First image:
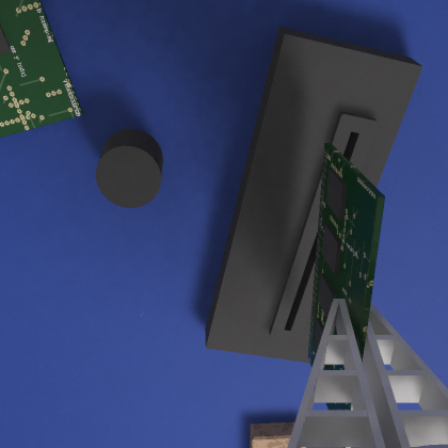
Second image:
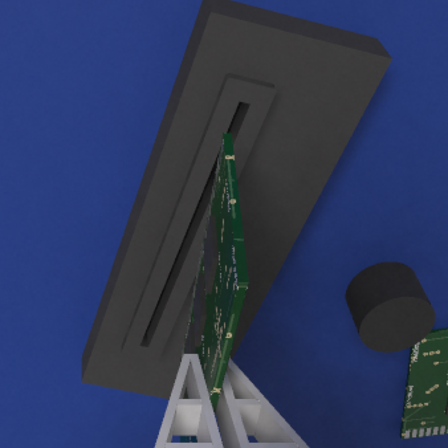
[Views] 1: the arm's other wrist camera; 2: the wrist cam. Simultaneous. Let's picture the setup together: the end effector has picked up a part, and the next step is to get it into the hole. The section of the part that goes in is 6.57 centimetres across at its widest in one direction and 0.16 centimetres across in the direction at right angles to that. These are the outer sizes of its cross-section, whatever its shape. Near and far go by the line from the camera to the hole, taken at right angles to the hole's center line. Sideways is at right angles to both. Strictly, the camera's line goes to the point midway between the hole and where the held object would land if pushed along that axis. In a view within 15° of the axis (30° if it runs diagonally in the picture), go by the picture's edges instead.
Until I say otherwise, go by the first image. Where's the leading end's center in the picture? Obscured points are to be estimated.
(317, 260)

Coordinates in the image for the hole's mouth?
(317, 241)

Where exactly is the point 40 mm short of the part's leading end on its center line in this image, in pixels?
(359, 334)

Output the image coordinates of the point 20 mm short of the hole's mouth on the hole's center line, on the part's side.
(330, 276)

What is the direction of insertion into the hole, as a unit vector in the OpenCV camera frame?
[-0.05, -0.59, 0.81]

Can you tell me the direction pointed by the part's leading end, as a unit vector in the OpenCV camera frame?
[-0.10, -0.52, 0.85]

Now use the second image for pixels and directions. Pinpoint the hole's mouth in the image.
(187, 241)

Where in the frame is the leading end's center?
(201, 269)

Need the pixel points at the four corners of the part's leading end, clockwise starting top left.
(221, 138), (230, 138), (185, 367), (179, 367)

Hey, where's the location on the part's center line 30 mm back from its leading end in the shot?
(206, 370)

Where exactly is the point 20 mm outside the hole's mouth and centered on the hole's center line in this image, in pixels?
(195, 293)

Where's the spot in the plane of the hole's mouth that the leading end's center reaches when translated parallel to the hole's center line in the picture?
(196, 241)

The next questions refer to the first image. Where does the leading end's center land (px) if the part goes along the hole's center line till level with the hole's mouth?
(311, 242)

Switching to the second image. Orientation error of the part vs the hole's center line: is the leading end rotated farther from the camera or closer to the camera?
Closer

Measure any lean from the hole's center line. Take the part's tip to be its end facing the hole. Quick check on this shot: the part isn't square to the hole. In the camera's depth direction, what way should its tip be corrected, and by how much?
Away from the camera, 4°

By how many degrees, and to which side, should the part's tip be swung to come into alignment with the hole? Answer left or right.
4 degrees, left

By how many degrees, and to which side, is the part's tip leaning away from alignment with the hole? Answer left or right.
4 degrees, right

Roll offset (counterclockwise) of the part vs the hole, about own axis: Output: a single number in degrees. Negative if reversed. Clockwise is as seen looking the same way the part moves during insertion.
+12

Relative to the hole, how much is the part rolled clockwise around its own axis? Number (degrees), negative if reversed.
-12

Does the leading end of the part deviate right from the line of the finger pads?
Yes
